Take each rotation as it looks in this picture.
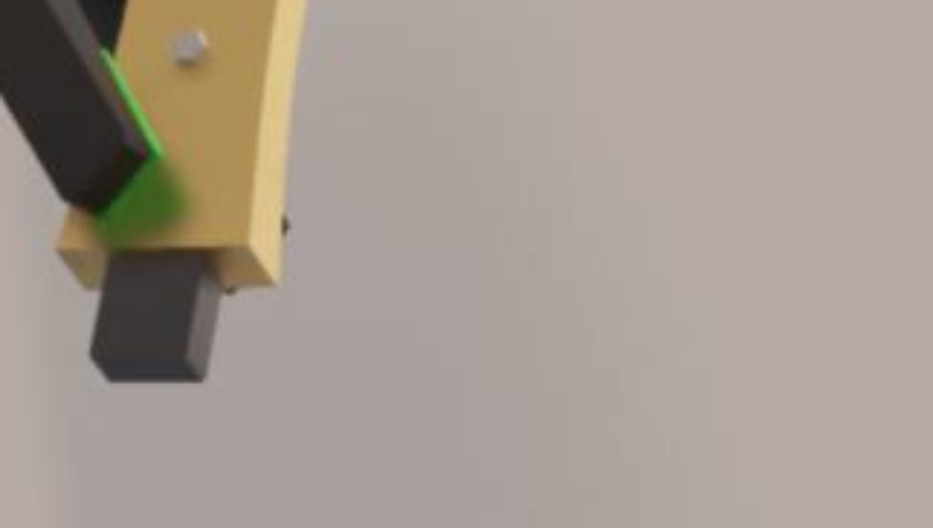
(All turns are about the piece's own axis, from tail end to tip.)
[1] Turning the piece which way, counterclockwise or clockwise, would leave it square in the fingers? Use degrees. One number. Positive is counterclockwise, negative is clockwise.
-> +27
